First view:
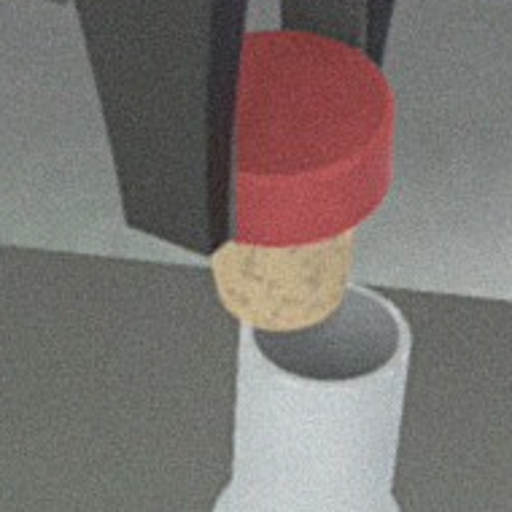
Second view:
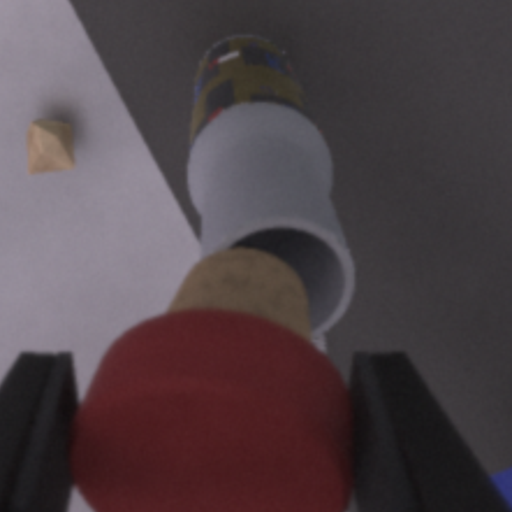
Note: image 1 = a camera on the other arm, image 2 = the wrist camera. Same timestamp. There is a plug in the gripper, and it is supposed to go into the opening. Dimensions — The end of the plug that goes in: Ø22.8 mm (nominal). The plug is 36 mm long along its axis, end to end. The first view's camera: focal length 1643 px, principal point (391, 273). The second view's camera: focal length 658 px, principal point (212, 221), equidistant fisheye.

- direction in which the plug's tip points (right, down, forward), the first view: [-0.03, 0.68, 0.73]

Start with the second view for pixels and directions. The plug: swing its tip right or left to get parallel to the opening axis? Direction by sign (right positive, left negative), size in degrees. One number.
-9

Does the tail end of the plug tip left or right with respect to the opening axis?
left
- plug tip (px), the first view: (281, 281)
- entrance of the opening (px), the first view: (325, 331)
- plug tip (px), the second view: (243, 303)
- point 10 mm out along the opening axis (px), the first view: (330, 281)
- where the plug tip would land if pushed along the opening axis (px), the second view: (240, 262)
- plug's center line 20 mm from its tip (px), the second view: (225, 394)

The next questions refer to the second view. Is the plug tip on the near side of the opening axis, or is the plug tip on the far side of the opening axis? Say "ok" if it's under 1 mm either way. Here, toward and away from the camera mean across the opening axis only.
near side

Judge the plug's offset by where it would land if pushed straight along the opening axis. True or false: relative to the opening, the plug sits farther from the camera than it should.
False
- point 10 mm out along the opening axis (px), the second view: (283, 322)
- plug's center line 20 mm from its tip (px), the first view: (278, 185)
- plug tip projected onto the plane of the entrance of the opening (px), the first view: (277, 341)
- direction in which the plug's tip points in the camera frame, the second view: [0.16, -0.46, 0.87]
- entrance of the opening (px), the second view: (278, 287)
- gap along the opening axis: 12.0 mm

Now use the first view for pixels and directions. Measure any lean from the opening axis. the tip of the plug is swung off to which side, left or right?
right

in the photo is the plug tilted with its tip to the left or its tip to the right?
right

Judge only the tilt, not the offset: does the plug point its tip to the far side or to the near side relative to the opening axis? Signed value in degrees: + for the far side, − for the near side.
8

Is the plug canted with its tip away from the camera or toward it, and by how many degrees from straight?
Tip away from the camera, 8°
